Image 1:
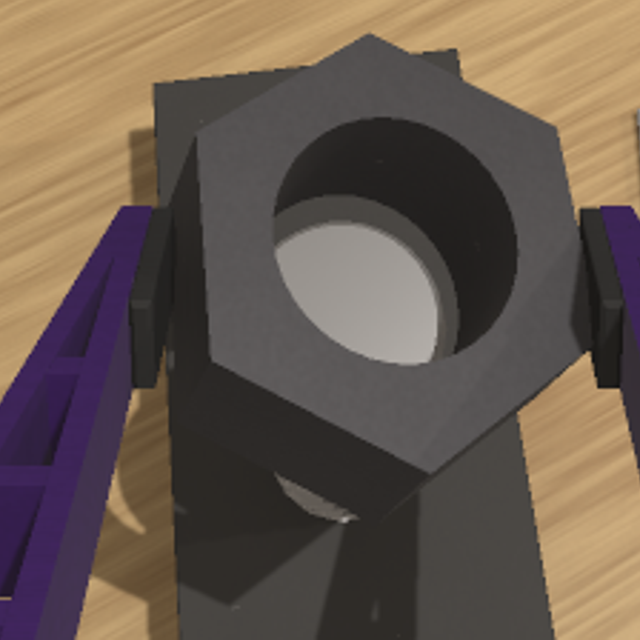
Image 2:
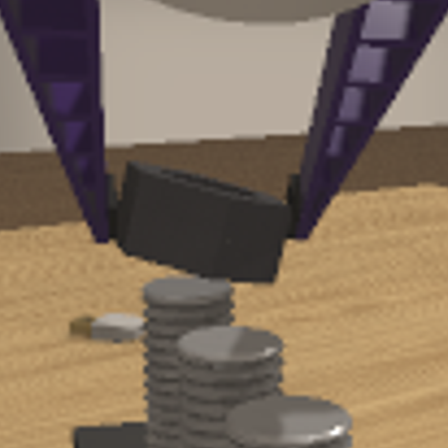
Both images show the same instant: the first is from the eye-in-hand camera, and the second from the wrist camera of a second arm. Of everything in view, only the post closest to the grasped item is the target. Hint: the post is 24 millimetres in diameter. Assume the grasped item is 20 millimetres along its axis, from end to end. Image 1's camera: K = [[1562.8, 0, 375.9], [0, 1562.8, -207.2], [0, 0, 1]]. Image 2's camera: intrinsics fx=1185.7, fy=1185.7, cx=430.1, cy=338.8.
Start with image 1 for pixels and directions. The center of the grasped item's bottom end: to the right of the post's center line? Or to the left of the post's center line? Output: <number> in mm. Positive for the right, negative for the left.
1
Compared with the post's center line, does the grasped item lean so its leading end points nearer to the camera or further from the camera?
nearer
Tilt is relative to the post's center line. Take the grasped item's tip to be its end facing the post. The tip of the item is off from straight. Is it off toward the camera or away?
toward
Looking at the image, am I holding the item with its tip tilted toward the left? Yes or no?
Yes
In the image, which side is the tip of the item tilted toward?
Left
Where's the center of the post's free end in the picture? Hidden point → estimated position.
(340, 321)
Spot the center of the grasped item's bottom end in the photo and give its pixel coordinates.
(348, 305)
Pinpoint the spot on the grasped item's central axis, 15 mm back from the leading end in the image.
(383, 254)
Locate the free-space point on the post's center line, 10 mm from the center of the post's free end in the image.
(338, 295)
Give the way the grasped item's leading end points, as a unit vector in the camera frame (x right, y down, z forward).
[-0.25, 0.59, 0.77]
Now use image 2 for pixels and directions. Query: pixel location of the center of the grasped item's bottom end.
(191, 261)
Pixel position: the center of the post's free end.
(188, 286)
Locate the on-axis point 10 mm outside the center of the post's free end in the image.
(187, 247)
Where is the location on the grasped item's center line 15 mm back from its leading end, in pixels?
(205, 204)
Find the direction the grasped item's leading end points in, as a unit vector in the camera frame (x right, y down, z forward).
[-0.27, 0.95, 0.16]
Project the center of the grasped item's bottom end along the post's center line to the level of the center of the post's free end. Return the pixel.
(192, 285)
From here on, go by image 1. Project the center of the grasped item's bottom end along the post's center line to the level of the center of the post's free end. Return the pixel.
(349, 321)
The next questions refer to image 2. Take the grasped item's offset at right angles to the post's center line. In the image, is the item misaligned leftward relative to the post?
No
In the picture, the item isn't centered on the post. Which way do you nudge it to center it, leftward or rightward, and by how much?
Leftward, 1 mm
